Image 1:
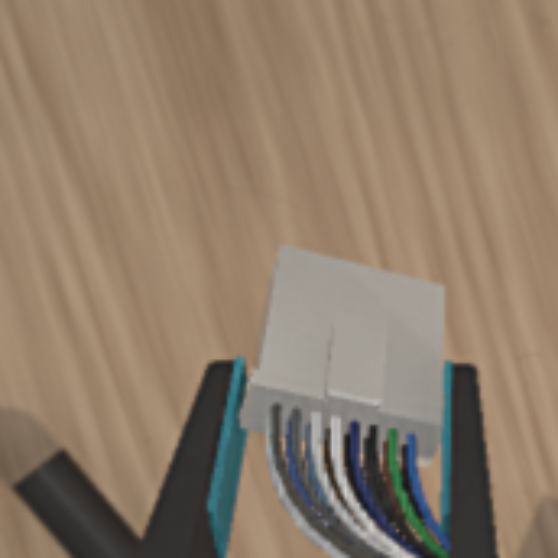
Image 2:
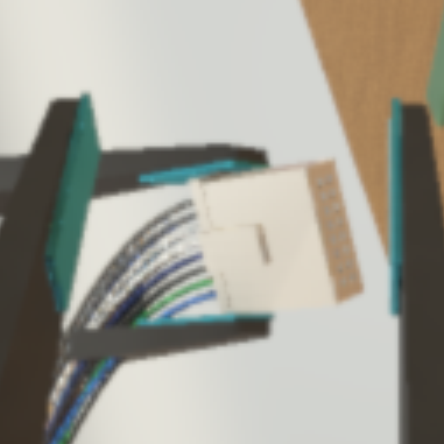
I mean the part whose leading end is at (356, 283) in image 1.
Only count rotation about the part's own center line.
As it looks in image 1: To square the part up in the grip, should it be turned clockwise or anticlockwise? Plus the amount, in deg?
anticlockwise, 18°
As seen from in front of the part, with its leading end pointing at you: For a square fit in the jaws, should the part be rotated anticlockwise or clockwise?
clockwise
